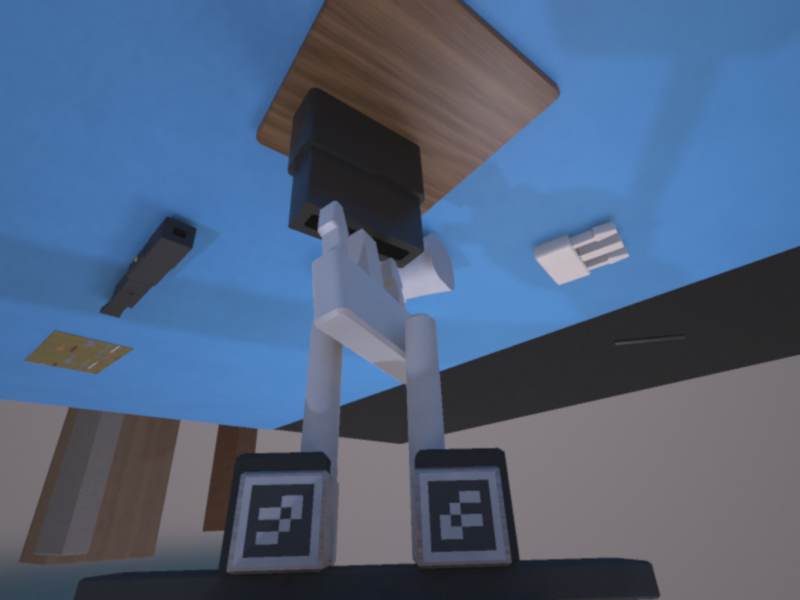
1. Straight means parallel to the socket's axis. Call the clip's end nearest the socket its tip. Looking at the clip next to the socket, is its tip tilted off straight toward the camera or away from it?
Its tip is tilted off away from the camera.
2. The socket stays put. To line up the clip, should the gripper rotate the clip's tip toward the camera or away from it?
Rotate the tip 12° toward the camera.
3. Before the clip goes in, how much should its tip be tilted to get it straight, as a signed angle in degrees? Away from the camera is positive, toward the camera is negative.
-12°
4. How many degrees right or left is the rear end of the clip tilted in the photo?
6° right.
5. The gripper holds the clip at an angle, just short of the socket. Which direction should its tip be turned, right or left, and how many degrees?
Right, 6 degrees
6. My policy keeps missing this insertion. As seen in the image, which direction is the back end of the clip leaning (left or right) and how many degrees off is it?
Right, 6 degrees
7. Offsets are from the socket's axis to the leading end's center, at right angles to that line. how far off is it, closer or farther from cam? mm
closer, 5.8 mm
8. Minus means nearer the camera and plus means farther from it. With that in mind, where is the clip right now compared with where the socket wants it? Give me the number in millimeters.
-5.8 mm
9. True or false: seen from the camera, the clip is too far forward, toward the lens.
True
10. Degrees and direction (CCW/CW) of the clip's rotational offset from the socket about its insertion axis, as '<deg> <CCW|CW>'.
23 CW
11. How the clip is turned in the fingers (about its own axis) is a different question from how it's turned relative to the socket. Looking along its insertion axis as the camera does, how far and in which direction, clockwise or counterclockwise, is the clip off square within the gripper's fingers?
It's 32° counterclockwise off square in the fingers.
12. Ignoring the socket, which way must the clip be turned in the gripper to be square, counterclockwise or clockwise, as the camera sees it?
It must be turned clockwise in the gripper.
